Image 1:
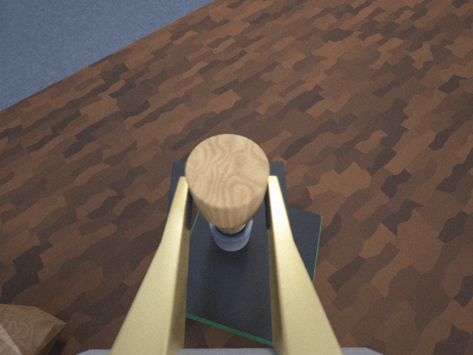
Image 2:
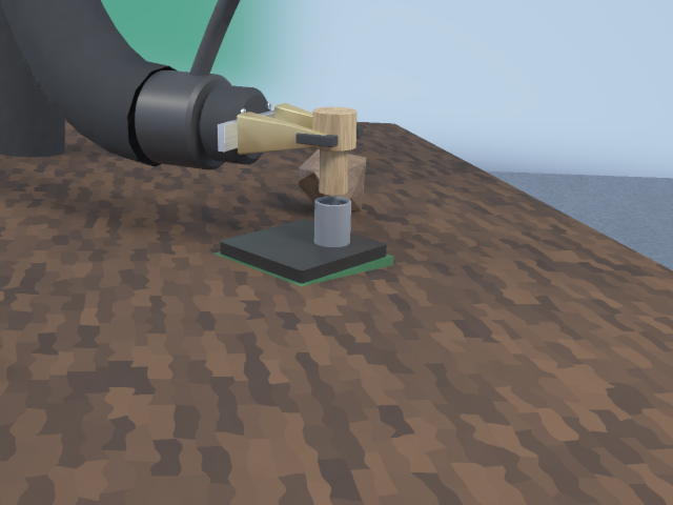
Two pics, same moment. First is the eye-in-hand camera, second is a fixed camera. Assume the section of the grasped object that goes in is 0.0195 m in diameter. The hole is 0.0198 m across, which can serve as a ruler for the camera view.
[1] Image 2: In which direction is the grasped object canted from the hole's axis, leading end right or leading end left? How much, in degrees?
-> 0 degrees

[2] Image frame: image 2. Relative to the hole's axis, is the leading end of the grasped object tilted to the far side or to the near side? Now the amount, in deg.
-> 0 degrees

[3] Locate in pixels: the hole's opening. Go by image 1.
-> [230, 219]

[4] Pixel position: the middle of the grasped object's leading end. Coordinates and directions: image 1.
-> [230, 216]

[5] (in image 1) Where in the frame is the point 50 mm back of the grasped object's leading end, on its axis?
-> [227, 176]

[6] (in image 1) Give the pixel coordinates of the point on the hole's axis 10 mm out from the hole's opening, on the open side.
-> [230, 214]

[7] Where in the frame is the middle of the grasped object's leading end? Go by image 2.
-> [333, 191]

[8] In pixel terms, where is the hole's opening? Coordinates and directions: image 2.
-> [333, 200]

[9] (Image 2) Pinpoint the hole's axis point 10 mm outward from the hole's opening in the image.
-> [333, 186]

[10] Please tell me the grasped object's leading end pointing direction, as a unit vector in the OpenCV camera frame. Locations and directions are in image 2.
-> [-0.02, 0.95, 0.31]

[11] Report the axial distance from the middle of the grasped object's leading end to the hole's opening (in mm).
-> 6.7 mm

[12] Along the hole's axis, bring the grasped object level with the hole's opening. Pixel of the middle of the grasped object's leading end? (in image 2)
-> [333, 200]

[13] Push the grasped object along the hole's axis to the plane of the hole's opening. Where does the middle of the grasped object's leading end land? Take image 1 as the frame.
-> [230, 219]
